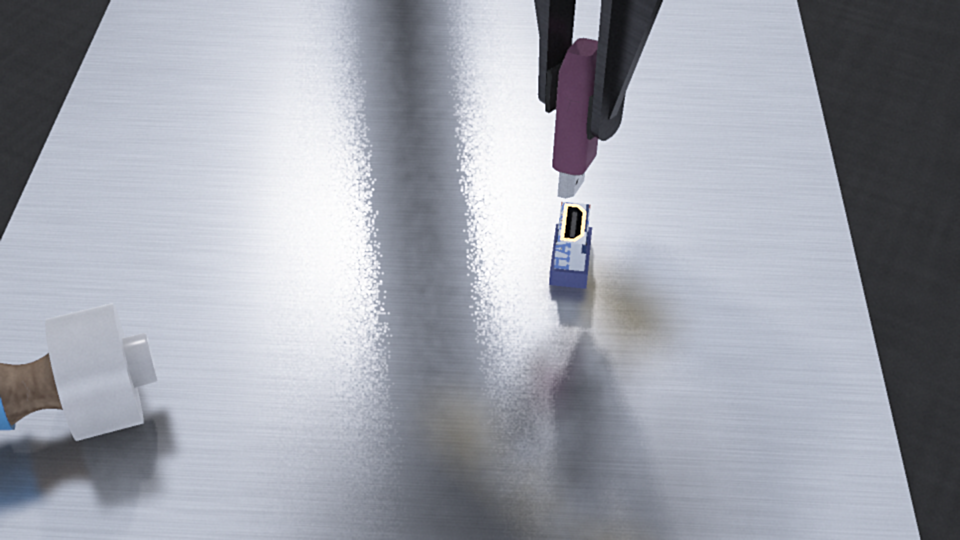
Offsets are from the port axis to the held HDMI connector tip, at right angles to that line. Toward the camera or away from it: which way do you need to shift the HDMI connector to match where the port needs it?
Away
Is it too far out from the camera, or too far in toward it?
Too far in toward the camera, 1.4 mm.
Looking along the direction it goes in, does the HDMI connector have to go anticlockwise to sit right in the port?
Yes
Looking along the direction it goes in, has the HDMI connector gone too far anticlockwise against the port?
No
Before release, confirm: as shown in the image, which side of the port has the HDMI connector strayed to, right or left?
Left
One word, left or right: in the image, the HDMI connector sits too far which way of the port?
left
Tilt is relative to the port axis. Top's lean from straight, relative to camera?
10° away from the camera.
